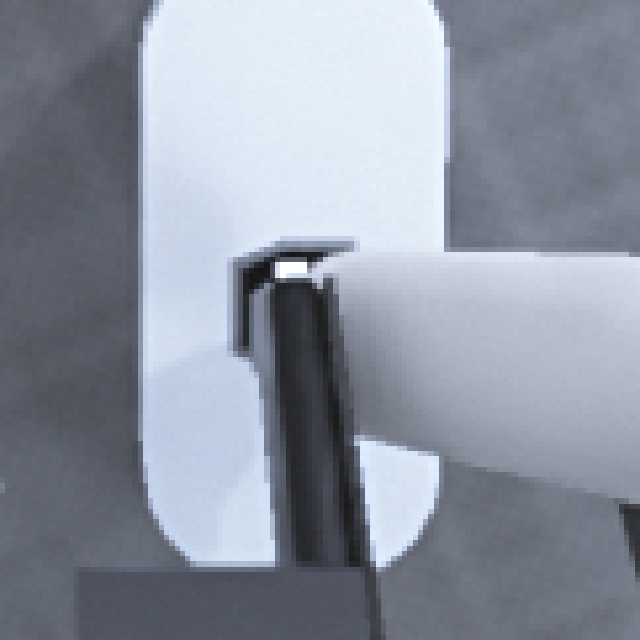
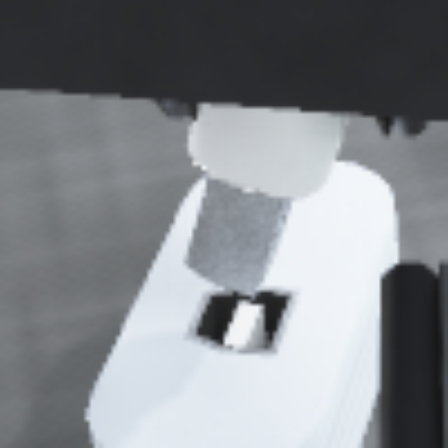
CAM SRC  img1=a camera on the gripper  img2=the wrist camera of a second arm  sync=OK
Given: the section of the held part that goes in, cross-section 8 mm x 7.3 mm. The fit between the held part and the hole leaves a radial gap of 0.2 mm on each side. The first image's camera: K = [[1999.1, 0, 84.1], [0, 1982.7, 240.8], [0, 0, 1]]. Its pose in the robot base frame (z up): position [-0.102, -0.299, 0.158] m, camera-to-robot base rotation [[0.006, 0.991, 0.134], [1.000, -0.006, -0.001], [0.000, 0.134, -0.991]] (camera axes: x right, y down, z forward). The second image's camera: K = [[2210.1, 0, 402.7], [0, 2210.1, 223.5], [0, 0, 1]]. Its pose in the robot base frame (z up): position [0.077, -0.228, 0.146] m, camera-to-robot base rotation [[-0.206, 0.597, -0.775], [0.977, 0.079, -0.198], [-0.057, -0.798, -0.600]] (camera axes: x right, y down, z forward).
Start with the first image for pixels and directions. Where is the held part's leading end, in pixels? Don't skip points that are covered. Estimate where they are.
x=299, y=331
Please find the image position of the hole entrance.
x=293, y=306
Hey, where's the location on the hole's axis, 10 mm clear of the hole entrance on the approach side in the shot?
x=309, y=331
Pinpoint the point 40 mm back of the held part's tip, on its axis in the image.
x=621, y=372
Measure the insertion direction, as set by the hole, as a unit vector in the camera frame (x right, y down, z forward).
[0.00, -0.13, 0.99]
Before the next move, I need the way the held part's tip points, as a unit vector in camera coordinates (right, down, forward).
[-0.31, -0.01, 0.95]
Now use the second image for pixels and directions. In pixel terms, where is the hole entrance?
x=241, y=318
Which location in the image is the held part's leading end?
x=228, y=264
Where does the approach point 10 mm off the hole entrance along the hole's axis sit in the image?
x=230, y=234
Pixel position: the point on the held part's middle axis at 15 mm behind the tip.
x=266, y=131
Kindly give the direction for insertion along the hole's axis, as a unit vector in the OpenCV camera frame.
[0.06, 0.80, 0.60]
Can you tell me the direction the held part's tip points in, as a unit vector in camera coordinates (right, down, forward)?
[-0.27, 0.80, 0.54]
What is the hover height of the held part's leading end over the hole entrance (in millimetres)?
7 mm
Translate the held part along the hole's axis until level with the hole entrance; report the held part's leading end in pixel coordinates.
x=236, y=321
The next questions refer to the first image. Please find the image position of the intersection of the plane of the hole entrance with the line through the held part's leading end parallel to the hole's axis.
x=288, y=314
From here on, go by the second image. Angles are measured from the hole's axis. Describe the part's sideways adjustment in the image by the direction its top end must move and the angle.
Left, 19°
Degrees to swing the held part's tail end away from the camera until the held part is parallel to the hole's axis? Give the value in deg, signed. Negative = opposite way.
0
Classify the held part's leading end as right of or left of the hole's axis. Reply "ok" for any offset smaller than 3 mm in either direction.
ok
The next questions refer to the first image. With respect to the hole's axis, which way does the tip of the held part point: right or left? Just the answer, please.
left
